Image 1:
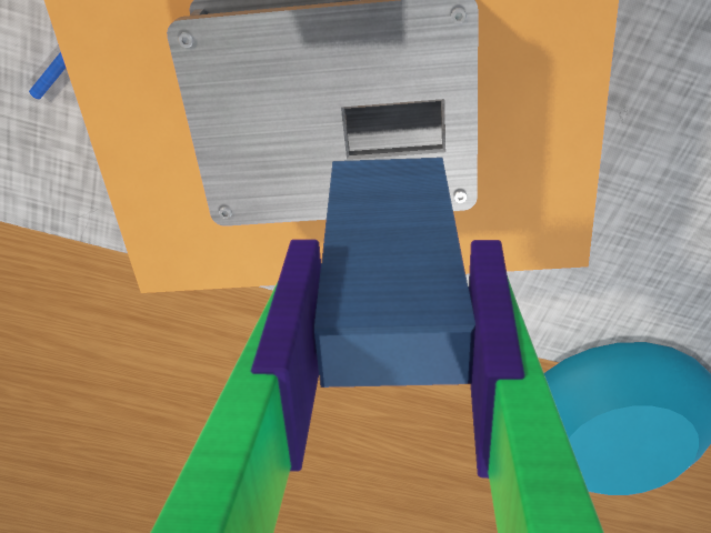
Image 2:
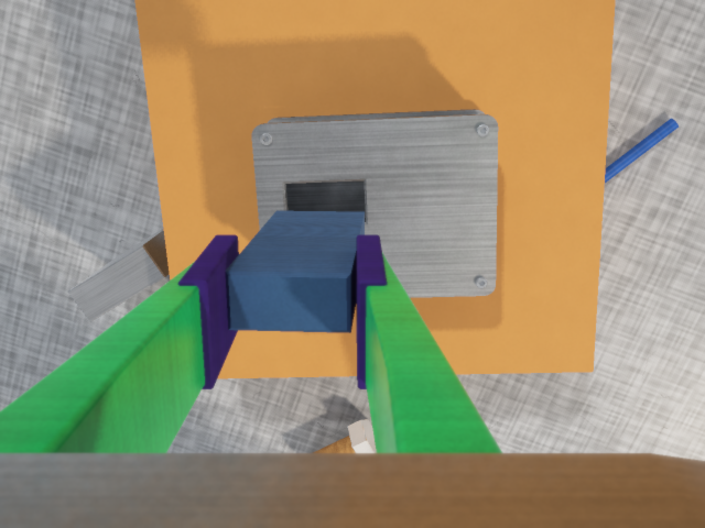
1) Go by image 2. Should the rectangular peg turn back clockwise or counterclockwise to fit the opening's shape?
counterclockwise
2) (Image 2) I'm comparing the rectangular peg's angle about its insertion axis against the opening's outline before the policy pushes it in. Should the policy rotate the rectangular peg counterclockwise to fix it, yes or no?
Yes.
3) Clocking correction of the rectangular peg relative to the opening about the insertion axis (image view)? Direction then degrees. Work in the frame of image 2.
CCW 2.6 deg
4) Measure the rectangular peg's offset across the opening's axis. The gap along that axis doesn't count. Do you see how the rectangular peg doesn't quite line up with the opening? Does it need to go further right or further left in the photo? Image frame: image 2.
It needs to go further left.
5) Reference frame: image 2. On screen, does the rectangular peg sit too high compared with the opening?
No
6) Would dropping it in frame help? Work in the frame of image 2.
No
